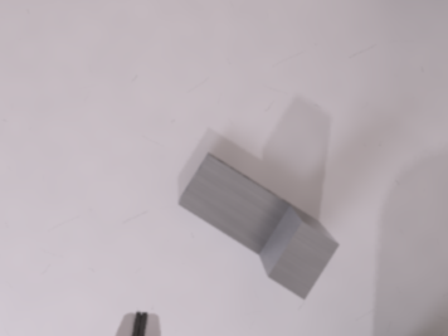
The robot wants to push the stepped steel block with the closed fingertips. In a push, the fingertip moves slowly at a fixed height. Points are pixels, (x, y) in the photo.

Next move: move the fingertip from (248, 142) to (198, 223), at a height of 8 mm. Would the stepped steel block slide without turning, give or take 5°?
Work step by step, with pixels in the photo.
In the photo, it goes mostly down.
The center of mass is at (271, 229).
The push's line passes left of the center of mass.
Pushing down, left of the center of mass, turns it counterclockwise.
Answer: No.
